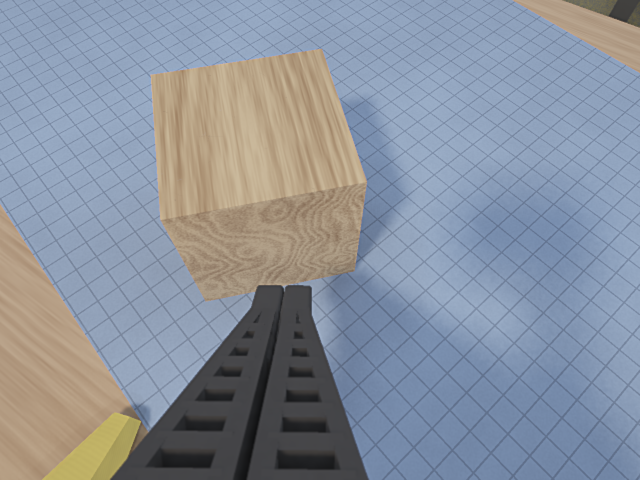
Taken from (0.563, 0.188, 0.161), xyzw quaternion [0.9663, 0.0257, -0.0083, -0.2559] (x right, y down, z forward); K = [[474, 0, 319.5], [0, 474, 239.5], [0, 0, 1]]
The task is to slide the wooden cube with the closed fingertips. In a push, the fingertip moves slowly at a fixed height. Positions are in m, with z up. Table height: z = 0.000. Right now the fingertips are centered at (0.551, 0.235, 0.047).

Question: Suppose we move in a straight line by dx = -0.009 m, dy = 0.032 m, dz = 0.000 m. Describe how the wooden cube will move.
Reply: It slides along with almost no turn.
